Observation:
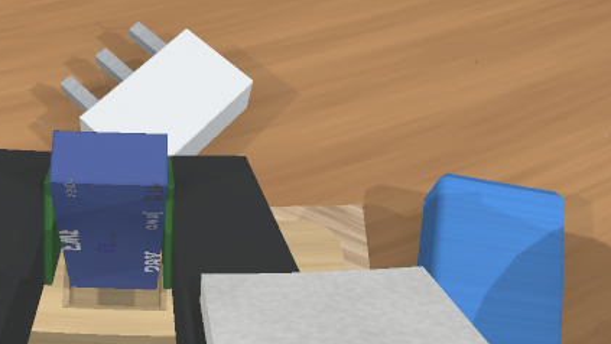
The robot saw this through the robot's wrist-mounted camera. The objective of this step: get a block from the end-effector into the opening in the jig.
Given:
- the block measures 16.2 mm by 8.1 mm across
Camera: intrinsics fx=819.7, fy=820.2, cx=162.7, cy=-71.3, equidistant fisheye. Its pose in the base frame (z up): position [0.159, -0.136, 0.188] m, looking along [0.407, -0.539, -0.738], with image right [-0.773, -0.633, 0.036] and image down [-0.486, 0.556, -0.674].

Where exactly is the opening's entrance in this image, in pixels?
[115, 280]
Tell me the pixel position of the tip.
[114, 269]
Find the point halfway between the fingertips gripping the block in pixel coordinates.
[112, 200]
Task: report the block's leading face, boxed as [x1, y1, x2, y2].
[70, 247, 157, 290]
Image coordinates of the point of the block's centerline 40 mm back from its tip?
[110, 183]
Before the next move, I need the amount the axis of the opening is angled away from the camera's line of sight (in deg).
18°
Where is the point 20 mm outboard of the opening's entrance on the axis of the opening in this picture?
[113, 246]
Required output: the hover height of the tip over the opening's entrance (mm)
10 mm
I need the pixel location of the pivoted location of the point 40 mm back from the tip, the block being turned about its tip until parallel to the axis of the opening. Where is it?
[110, 183]
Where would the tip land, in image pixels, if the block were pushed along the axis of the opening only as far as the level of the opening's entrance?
[115, 283]
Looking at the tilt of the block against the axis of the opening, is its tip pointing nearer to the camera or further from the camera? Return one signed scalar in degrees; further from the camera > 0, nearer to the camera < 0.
0
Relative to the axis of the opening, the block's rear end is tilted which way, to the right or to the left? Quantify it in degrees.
0°
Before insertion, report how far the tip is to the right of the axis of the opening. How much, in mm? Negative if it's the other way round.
0
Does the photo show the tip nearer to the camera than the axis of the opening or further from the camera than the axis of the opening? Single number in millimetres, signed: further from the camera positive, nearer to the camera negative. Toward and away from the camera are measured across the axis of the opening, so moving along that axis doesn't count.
-1
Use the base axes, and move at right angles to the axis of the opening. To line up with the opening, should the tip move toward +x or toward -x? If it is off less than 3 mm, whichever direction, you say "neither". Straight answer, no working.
neither
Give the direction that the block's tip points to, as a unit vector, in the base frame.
[0.00, 0.00, -1.00]
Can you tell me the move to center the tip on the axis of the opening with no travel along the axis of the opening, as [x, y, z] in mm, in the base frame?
[0.5, -0.6, 0.0]
